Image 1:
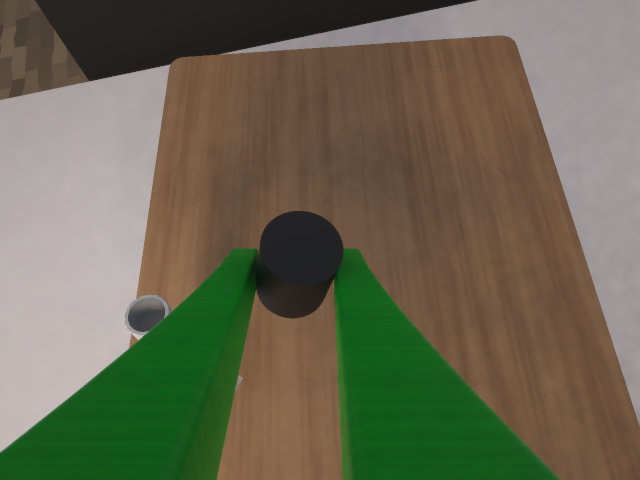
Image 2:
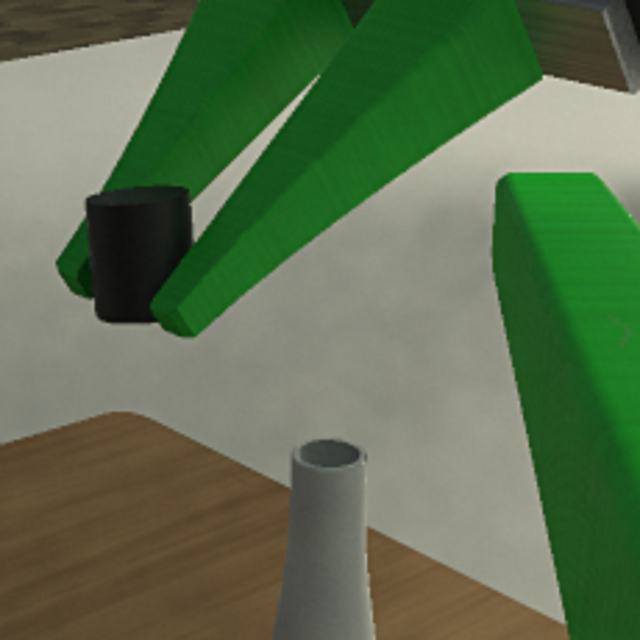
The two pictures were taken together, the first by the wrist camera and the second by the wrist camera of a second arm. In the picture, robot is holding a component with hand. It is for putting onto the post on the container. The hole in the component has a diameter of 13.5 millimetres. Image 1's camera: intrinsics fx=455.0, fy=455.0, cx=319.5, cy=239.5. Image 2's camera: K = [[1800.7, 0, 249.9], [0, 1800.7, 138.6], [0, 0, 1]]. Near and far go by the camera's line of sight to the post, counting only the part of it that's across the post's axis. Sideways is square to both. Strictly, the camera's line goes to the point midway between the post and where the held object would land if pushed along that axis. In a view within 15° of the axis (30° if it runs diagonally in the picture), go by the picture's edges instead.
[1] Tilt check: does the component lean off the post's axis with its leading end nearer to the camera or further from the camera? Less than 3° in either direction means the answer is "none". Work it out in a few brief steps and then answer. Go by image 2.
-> If it were straight, the component would be seen about 69° from end-on
It's seen about 77° from end-on
Its rear end leans 77 - 69 = 8° further from the camera, so its leading end points nearer to the camera
Final answer: Nearer

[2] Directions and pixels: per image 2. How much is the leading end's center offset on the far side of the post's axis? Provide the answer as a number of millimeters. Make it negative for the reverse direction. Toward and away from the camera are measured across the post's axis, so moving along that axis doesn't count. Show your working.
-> Image 2: leading end at [148, 311], post at [329, 453]
Image 1: leading end at [291, 284], post at [146, 314]
Let g be the gap along the axis, d the offset away from image 2's camera, and s the offset to the right in image 2
s ≈ -31.1 mm
In image 2 it looks 23.3 mm out along the axis: 0.9 g + 0.43 d + 0.02 s = 23.3
In image 1 it looks -17.2 mm out along the axis: 0.49 g - 0.87 d + 0.01 s = -17.2
Solving: g = 13.6 mm, d = 27.1 mm
Final answer: 27.1

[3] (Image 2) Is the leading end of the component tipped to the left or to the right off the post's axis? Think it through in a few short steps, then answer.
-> Leading end at [148, 311]
20 mm back along its center line: [137, 200]
If it were straight, that would be at [148, 203]
The difference has a component of 11.1 px to the left
At about 5.76 px/mm, that's 11.1 / 5.76 = 1.9 mm
Its rear end leans asin(1.9 / 20) = 5° that way, so its leading end points to the right
Final answer: Right
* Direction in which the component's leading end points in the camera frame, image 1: [-0.17, 0.48, 0.86]
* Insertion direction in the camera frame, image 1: [0.00, 0.52, 0.86]
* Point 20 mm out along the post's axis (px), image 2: [332, 339]
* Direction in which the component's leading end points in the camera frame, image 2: [0.08, 0.99, 0.14]
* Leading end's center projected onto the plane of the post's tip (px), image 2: [148, 383]
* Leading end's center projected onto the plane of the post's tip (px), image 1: [294, 305]

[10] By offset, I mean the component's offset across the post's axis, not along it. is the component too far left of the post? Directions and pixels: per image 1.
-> no

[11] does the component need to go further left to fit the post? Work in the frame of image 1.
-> yes
